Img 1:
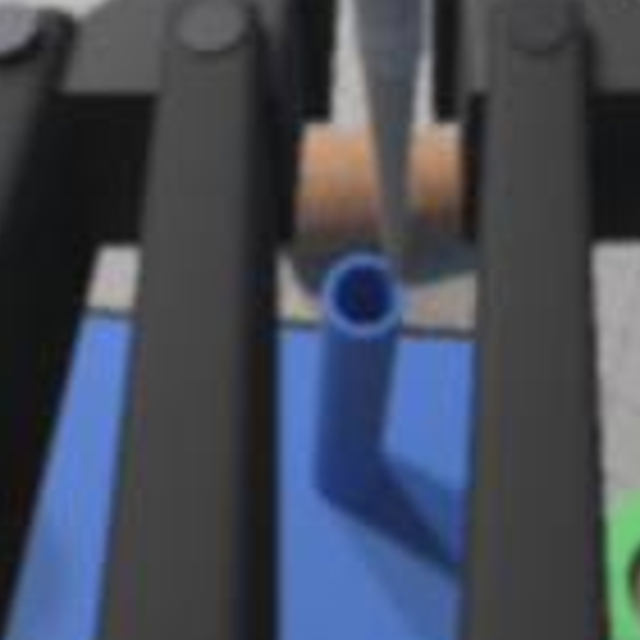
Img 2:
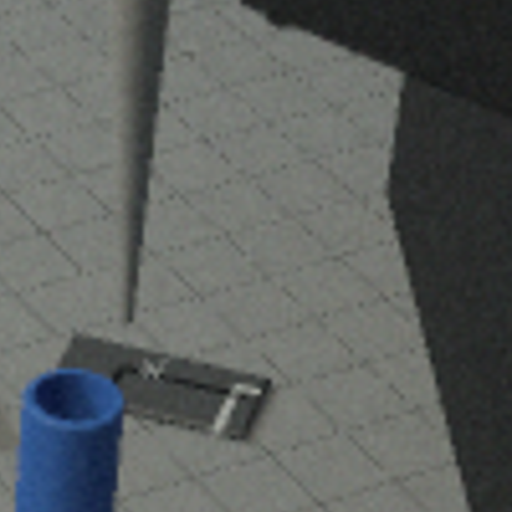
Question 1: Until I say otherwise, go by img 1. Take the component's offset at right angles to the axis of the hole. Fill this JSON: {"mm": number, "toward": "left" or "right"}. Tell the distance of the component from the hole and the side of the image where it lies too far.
{"mm": 4.2, "toward": "right"}
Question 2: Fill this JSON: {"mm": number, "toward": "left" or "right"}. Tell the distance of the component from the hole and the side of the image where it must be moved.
{"mm": 4.2, "toward": "left"}
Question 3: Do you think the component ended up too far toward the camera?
Yes
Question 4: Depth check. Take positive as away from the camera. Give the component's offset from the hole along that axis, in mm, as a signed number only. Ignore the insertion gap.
-3.9
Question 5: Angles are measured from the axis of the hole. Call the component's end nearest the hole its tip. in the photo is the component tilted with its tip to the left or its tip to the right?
right
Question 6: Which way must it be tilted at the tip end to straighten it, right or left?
left
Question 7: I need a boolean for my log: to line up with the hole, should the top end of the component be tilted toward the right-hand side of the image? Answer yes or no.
yes
